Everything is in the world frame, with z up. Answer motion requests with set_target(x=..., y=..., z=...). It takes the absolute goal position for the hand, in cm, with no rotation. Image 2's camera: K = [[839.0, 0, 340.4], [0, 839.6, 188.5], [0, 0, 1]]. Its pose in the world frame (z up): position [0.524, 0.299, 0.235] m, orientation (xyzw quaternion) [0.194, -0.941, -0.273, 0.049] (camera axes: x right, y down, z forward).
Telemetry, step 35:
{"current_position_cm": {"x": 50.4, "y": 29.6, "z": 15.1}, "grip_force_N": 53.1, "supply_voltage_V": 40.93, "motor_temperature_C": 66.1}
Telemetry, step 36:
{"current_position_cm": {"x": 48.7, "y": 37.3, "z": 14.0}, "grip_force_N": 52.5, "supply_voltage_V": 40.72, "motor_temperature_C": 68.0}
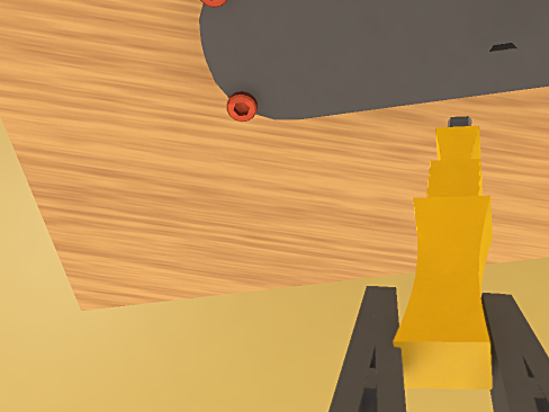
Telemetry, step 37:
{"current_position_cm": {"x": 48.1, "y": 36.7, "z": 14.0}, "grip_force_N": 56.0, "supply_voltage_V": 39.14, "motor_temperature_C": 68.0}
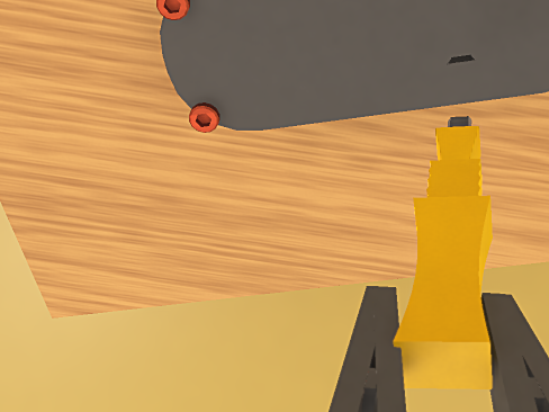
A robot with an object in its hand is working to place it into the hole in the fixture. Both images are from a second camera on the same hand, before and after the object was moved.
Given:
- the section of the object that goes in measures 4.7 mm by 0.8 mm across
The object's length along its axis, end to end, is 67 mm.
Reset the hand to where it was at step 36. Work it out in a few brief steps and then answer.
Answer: Now at {"x": 48.1, "y": 36.7, "z": 14.0}
Move by {"x": 0.6, "y": 0.6, "z": 0.0}
x: 48.1 + 0.6 = 48.7
y: 36.7 + 0.6 = 37.3
z: 14.0 + 0.0 = 14.0
Answer: set_target(x=48.7, y=37.3, z=14.0)
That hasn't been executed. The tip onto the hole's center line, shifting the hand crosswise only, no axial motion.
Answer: set_target(x=48.2, y=36.1, z=14.0)
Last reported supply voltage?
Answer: 39.14 V
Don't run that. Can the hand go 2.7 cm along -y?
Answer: set_target(x=48.1, y=34.0, z=14.0)
